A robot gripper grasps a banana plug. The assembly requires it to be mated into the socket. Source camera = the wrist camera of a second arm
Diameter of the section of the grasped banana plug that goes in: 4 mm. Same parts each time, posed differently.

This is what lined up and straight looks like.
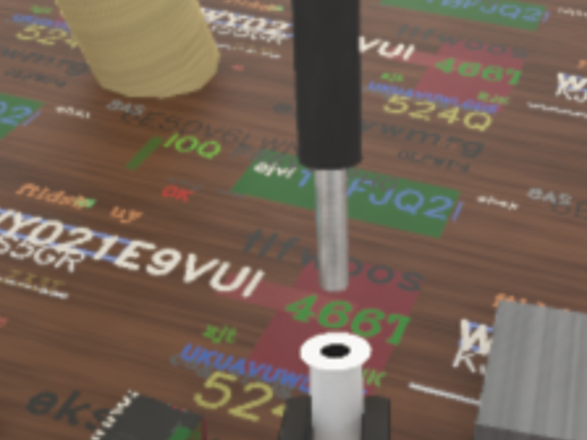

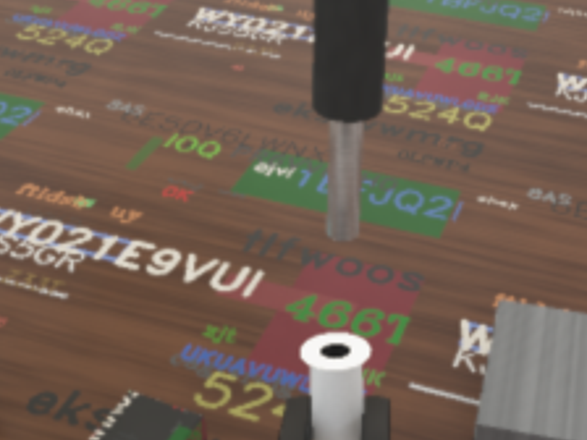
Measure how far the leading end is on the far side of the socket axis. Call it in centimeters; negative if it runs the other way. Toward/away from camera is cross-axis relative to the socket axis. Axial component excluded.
-0.49
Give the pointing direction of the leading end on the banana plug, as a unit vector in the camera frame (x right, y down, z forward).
[-0.06, 0.80, 0.60]

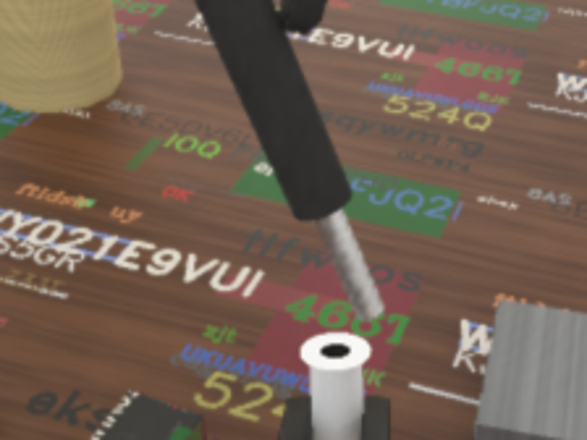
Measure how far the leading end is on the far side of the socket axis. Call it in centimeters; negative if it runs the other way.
-0.06
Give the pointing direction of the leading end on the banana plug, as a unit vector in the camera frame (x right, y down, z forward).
[0.33, 0.80, 0.51]

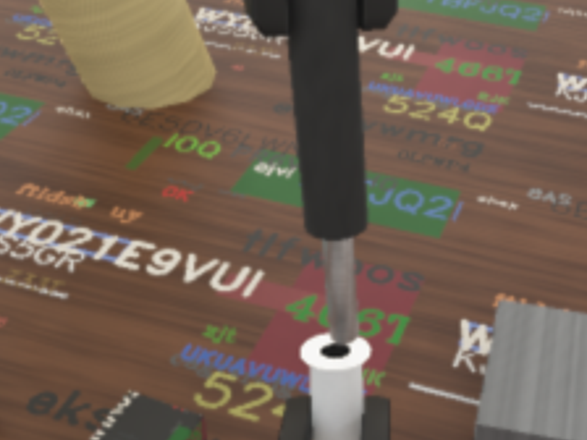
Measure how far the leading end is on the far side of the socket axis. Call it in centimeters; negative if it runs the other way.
-0.12
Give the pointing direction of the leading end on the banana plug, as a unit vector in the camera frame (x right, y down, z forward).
[0.03, 0.84, 0.54]
